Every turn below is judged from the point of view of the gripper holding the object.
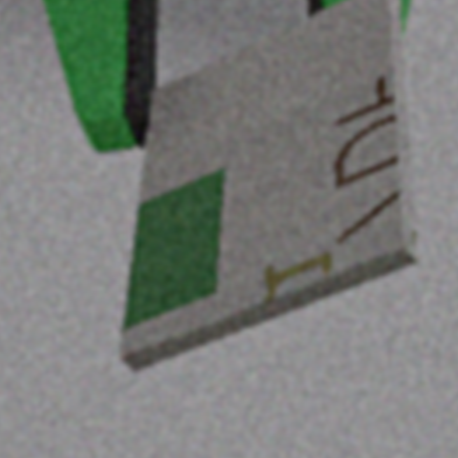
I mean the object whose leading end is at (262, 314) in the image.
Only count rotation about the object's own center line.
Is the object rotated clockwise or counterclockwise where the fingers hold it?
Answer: clockwise
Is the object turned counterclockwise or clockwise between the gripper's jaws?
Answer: clockwise
